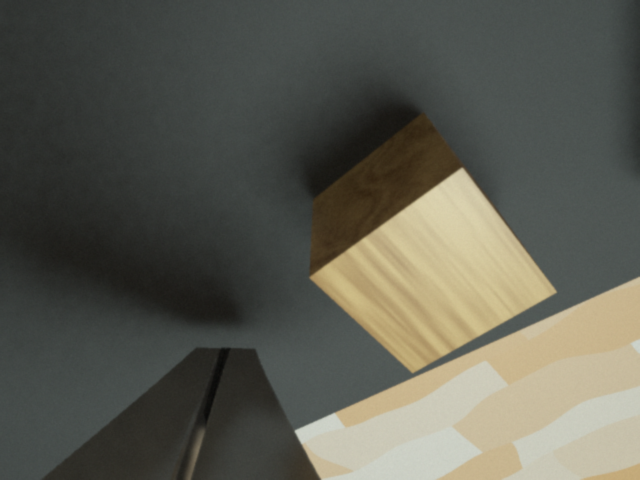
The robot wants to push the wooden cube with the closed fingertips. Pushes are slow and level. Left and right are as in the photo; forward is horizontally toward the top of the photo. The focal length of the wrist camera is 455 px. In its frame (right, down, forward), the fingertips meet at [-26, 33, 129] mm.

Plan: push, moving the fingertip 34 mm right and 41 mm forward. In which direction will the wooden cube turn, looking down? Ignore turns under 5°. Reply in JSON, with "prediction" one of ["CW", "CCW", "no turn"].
{"prediction": "CW"}
